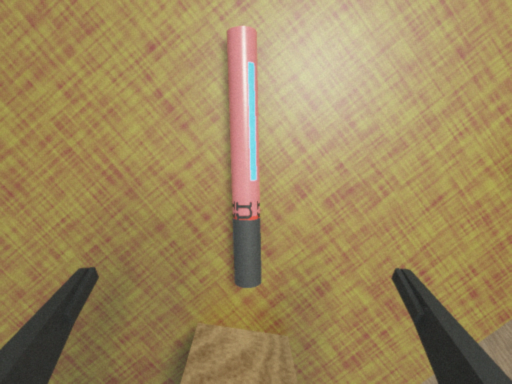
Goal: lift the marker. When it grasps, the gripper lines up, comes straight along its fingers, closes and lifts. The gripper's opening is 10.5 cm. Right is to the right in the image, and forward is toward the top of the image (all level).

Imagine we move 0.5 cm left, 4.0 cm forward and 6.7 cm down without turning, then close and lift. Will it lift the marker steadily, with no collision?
Yes
